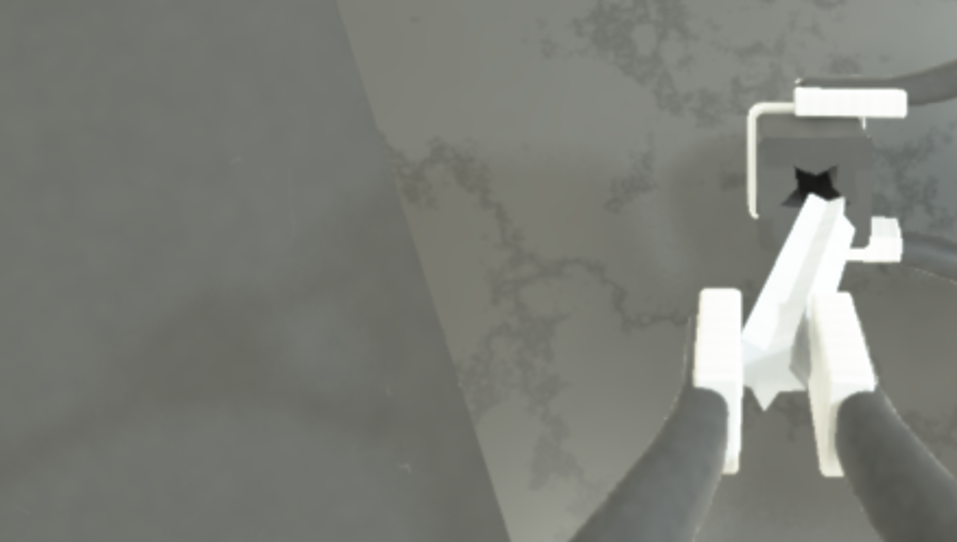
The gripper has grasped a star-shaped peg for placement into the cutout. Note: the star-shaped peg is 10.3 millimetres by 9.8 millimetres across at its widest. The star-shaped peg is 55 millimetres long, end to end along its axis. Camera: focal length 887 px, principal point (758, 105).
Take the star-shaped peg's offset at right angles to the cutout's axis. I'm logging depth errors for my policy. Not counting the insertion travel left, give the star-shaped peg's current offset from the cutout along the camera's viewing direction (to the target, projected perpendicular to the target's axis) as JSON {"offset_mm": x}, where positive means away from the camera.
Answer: {"offset_mm": 2.5}
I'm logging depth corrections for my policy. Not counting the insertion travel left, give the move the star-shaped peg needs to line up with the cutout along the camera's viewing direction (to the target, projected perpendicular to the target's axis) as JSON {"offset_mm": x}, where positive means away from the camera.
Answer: {"offset_mm": -2.5}
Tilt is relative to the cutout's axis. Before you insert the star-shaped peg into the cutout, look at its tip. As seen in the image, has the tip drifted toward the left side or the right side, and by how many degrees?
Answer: The right side, 13 degrees
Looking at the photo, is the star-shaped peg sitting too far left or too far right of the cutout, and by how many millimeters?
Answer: Too far right, 0.7 mm
